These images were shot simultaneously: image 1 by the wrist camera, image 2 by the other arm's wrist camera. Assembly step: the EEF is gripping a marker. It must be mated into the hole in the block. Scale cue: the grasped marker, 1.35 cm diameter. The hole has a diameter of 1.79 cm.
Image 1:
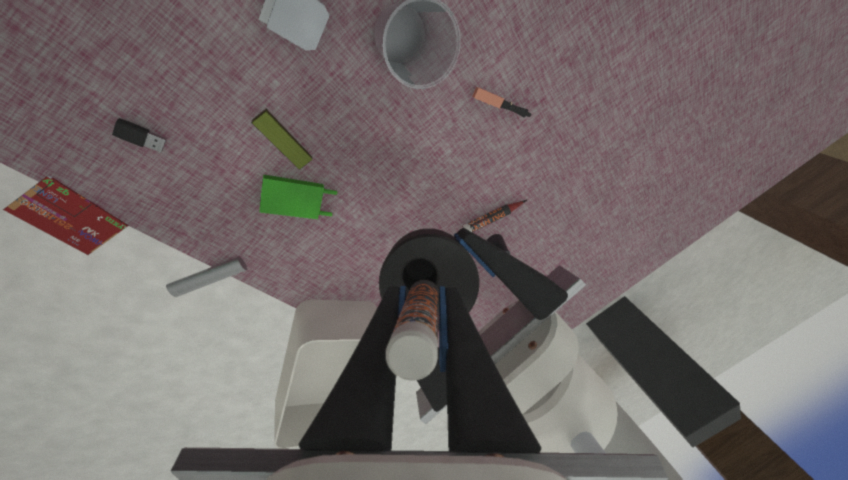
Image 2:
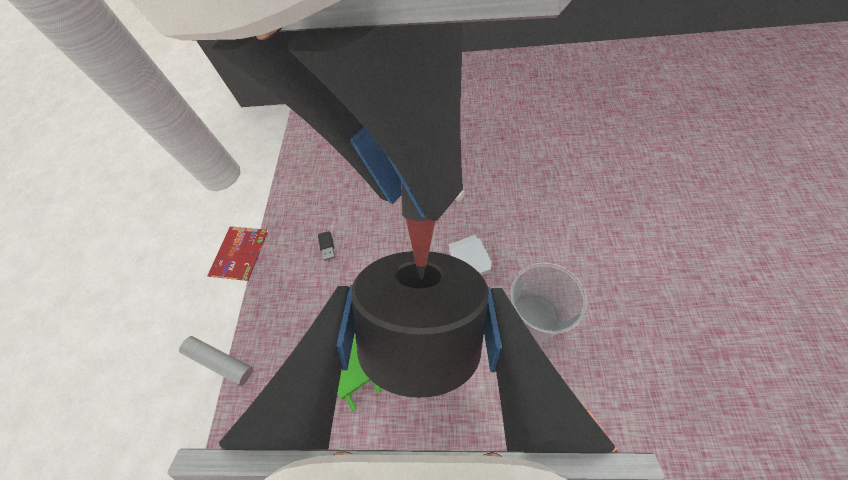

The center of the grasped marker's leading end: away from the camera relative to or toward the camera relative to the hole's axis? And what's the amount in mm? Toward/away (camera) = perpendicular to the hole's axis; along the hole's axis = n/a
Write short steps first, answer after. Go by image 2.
Image 2: leading end at (421, 279), hole at (418, 273)
Image 1: leading end at (427, 281), hole at (419, 276)
Let g be the gap along the axis, d the offset away from image 2's camera, and s the offset to the right in image 2
s ≈ 0.9 mm
In image 2 it looks -2.1 mm out along the axis: 0.83 g + 0.56 d = -2.1
In image 1 it looks 2.5 mm out along the axis: 0.23 g - 0.67 d - 0.71 s = 2.5
Solving: g = 0.5 mm, d = -4.5 mm
Answer: toward, 4.5 mm
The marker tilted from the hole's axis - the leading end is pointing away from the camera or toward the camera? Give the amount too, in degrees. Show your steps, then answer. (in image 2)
Leading end at (421, 279)
20 mm back along its center line: (420, 231)
If it were straight, that would be at (421, 233)
The difference has a component of 1.5 px away from the camera
At about 1.25 px/mm, that's 1.5 / 1.25 = 1.2 mm
Its back end leans asin(1.2 / 20) = 3° that way, so its leading end points toward the camera
Answer: toward, 3°
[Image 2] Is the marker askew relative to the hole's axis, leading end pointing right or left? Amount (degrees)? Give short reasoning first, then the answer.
Leading end at (421, 279)
20 mm back along its center line: (420, 231)
If it were straight, that would be at (421, 233)
The difference has a component of 1.0 px left
At about 2.76 px/mm, that's 1.0 / 2.76 = 0.4 mm
Its back end leans asin(0.4 / 20) = 1° that way, so its leading end points right
Answer: right, 1°
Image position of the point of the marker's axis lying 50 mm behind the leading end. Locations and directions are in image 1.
(420, 310)
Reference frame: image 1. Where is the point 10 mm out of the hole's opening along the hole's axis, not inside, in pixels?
(419, 281)
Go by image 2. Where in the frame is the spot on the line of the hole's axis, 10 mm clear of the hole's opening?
(419, 252)
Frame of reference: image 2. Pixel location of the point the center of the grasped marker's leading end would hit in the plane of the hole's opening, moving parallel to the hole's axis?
(421, 280)
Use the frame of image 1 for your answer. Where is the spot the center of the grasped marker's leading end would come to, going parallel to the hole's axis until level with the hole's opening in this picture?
(427, 281)
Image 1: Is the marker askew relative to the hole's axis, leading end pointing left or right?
right
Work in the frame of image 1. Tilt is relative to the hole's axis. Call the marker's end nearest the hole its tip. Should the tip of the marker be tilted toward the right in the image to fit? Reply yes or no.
no
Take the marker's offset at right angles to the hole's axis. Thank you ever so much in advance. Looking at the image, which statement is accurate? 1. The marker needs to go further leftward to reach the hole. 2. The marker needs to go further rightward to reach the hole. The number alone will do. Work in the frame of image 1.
1
